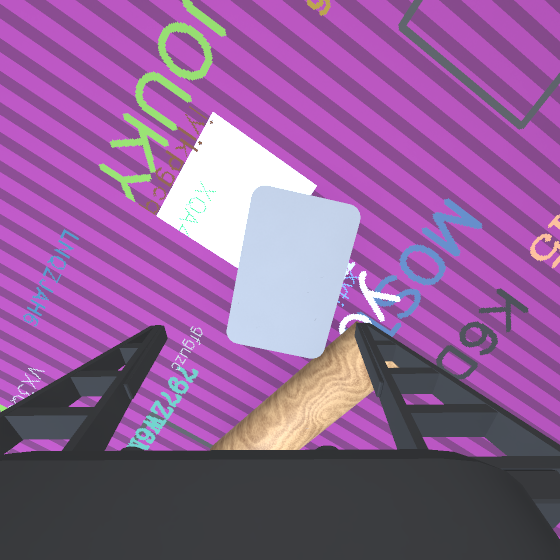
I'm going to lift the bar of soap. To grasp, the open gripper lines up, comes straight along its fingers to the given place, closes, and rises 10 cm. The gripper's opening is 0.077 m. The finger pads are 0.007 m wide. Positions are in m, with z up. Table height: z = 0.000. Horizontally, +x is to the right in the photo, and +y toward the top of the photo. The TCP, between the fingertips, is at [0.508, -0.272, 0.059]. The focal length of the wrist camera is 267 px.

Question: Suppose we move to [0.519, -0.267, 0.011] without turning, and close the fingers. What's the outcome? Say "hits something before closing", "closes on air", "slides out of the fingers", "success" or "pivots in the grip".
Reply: success
